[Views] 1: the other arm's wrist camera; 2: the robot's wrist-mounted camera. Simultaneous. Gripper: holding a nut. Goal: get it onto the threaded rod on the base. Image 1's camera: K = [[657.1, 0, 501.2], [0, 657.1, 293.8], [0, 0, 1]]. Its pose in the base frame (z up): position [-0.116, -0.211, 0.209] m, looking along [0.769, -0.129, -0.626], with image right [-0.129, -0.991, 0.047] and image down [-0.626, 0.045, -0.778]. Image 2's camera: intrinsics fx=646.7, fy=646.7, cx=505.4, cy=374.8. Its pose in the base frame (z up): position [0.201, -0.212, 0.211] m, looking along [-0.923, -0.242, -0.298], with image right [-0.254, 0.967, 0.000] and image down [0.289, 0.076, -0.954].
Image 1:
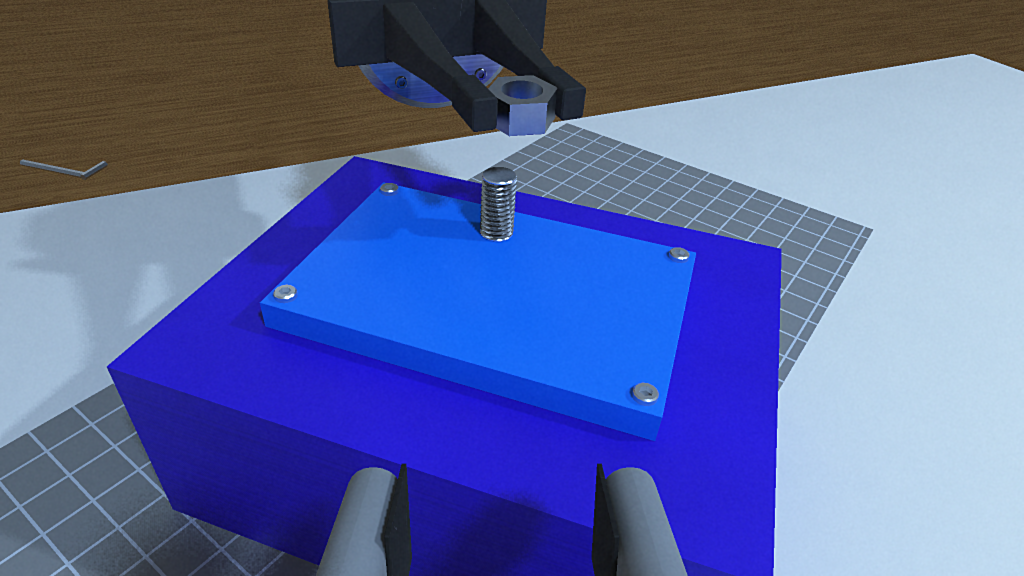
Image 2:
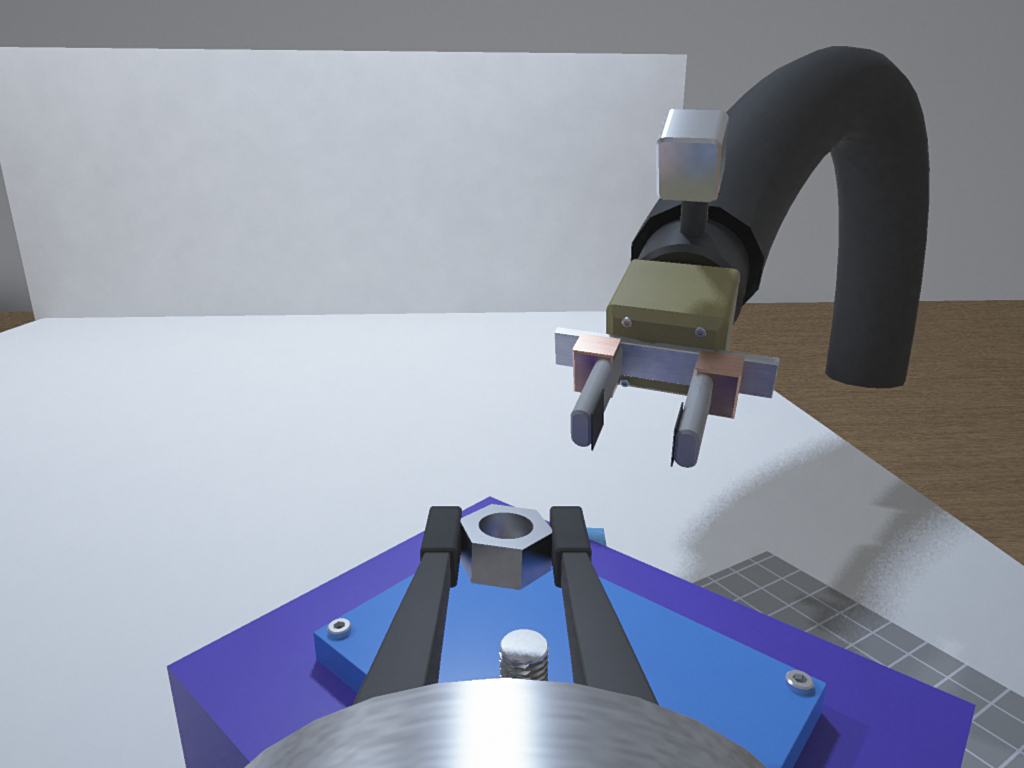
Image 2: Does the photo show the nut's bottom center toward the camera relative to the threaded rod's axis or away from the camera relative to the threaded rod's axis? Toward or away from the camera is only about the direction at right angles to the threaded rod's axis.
Away

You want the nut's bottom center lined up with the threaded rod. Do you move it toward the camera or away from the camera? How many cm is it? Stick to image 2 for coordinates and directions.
Toward, 0.33 cm

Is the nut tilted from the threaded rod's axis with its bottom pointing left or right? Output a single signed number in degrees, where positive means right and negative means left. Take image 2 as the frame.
-2

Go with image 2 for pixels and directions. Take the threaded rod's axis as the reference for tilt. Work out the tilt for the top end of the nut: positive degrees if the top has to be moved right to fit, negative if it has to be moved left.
-2°

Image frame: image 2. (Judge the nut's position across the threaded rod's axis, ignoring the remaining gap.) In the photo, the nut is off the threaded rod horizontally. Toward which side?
The left side

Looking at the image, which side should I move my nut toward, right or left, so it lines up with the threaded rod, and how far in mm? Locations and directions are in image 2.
Right, 4.8 mm

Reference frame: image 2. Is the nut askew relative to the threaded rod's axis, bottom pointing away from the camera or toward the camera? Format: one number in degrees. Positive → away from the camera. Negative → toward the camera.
-2
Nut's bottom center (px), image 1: (520, 120)
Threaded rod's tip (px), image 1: (499, 174)
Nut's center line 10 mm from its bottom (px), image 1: (522, 90)
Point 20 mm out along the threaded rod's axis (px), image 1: (502, 117)
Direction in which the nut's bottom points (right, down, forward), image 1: [-0.03, 0.75, 0.67]
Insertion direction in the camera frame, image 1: [-0.05, 0.78, 0.63]
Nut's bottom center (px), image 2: (504, 564)
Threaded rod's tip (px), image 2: (524, 644)
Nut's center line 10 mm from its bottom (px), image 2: (505, 526)
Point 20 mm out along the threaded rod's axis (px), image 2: (525, 572)
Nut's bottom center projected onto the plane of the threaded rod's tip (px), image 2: (504, 635)
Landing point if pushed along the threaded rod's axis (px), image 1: (516, 177)

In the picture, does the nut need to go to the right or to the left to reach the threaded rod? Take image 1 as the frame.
It needs to go to the left.

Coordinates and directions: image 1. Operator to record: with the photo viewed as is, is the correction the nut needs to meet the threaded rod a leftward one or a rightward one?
Leftward
